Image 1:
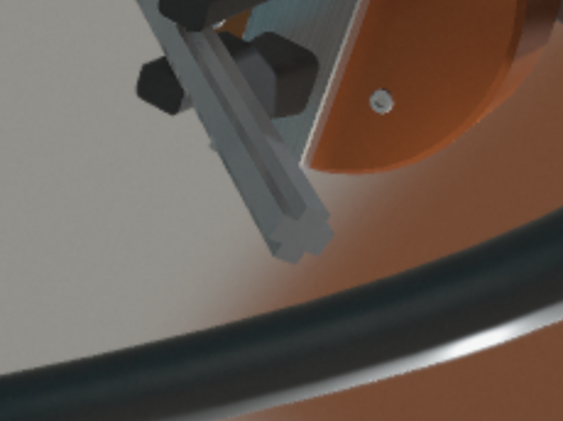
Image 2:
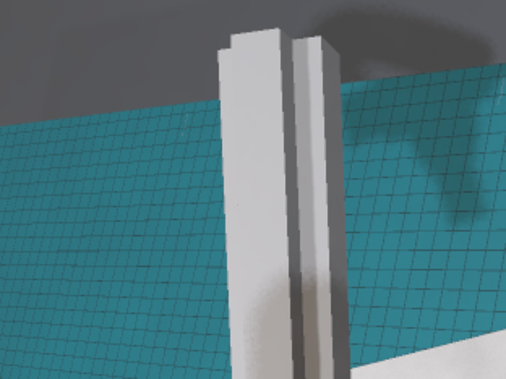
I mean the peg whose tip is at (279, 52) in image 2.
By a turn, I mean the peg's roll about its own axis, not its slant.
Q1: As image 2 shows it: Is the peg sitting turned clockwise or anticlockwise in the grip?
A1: Anticlockwise
